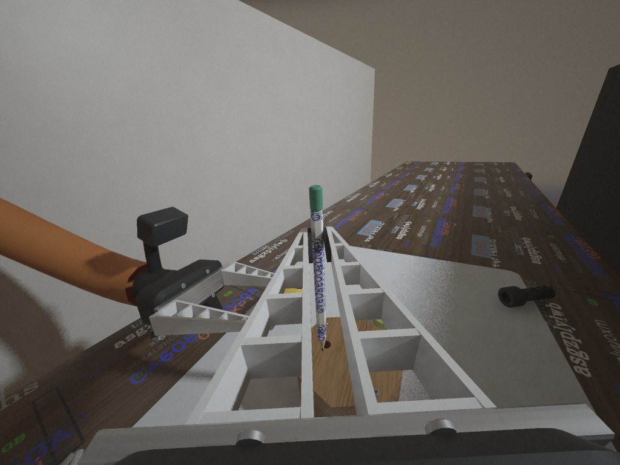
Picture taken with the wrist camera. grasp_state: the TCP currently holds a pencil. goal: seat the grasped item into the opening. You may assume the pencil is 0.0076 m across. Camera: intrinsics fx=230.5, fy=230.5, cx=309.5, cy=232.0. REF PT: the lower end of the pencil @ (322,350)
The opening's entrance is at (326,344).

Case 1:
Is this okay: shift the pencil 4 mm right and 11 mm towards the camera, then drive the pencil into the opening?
No. That move goes the wrong way. Tilt the pencil's top 4 degrees away from the camera, pivoting on its leading end. Move the pencil 4 mm right and 11 mm away from the camera. Then slide it straight in.
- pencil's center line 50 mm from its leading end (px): (320,307)
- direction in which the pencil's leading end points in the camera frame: [0.05, 0.89, 0.46]
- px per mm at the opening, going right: 1.1
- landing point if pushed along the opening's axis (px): (322,355)
